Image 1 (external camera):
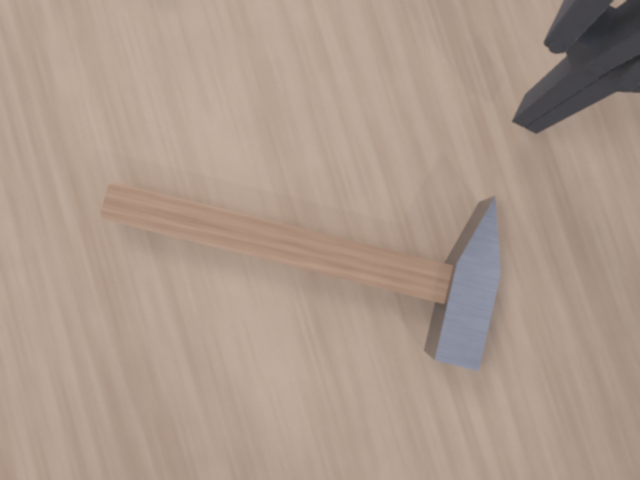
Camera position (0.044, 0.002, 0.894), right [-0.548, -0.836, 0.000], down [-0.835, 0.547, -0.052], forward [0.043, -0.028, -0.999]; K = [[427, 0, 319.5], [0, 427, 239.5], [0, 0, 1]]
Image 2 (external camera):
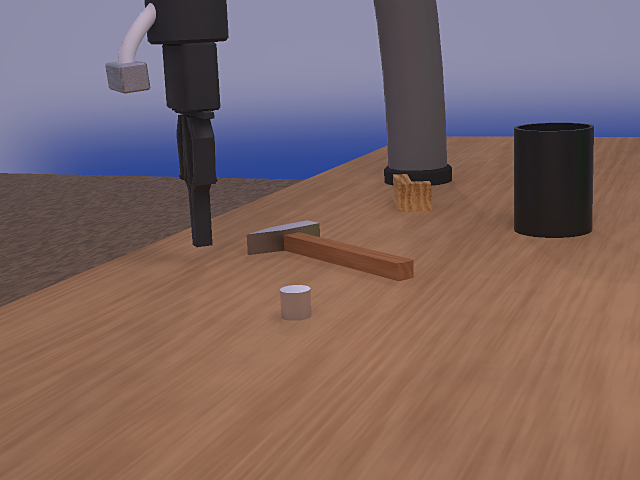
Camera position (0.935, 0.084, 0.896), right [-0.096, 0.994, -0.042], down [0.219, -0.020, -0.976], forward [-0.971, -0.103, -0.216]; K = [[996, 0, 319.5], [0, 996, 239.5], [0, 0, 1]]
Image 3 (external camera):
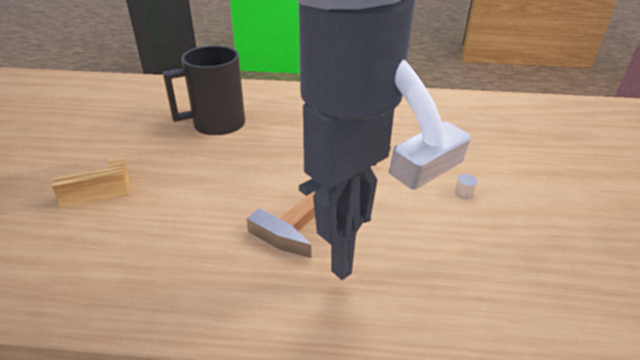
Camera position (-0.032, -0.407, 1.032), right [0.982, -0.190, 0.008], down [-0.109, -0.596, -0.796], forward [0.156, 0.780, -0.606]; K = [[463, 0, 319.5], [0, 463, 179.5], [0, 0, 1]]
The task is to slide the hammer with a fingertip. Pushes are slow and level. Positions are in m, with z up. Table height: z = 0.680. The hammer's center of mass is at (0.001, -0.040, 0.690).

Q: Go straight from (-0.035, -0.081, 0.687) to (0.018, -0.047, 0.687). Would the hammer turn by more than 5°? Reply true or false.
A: true
